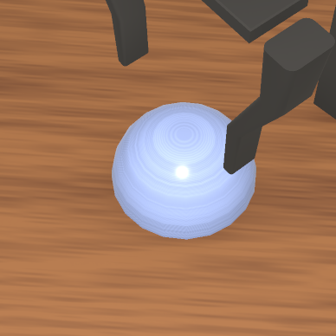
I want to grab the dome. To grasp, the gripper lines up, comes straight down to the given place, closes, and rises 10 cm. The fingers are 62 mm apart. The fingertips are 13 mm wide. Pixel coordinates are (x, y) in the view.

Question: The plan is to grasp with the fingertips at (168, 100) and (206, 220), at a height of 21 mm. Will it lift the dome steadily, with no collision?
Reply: No.
